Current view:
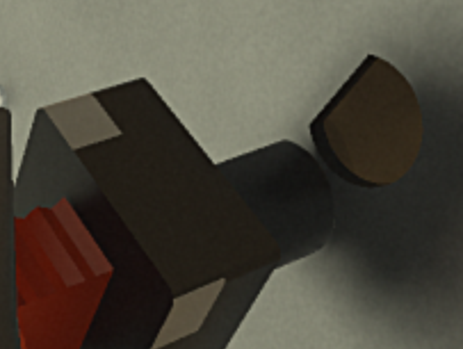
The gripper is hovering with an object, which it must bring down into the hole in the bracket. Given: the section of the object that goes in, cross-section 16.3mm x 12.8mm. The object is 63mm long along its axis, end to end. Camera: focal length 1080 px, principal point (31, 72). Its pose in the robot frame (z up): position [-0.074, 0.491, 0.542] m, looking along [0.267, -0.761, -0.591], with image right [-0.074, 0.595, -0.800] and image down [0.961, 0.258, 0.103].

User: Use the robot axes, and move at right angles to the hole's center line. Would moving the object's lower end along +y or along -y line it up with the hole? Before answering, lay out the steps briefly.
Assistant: Move toward the bottom of the picture ≈ -7.3 mm, along [0.87, 0.49, 0.00]
Move to the far side ≈ -13.0 mm, along [0.49, -0.87, 0.00]
y: -7.3 × 0.49 + -13.0 × -0.87 = 7.7 mm
Final answer: +y
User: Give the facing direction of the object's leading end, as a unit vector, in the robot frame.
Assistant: [-0.16, 0.09, -0.98]
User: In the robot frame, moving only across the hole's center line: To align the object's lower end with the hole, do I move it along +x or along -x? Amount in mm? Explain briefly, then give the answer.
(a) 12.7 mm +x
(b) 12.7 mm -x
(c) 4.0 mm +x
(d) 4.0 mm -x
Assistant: Move toward the bottom of the picture ≈ -7.3 mm, along [0.87, 0.49, 0.00]
Move to the far side ≈ -13.0 mm, along [0.49, -0.87, 0.00]
x: -7.3 × 0.87 + -13.0 × 0.49 = -12.7 mm
Final answer: b
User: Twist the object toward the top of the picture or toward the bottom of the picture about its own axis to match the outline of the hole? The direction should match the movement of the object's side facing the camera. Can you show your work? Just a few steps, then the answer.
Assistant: Across its leading end, its midline runs from (265, 161) to (321, 228)
Matched to the hole, that would run from (266, 159) to (319, 230)
So it's rolled about 4° toward the top of the picture
Final answer: down
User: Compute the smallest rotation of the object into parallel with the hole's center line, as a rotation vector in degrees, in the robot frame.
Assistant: [-5, -10, 0]
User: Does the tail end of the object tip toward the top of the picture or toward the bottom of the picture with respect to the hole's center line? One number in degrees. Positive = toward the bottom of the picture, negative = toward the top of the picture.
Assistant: 6
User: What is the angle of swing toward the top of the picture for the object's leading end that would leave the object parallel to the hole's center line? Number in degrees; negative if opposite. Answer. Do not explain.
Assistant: -6
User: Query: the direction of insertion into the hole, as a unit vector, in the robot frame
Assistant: [0.00, 0.00, -1.00]
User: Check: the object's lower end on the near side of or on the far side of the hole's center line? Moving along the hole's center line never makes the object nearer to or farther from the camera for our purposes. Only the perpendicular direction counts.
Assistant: far side
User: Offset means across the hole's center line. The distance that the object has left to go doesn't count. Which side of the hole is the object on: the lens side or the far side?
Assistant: the far side
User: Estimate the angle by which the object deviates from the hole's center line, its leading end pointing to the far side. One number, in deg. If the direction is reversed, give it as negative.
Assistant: -9
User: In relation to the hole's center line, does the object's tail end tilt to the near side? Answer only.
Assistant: no
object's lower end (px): (292, 194)
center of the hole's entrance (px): (362, 120)
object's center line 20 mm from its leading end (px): (176, 239)
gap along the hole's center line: 1.6 mm
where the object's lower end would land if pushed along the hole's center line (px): (300, 192)
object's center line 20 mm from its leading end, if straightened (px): (187, 221)
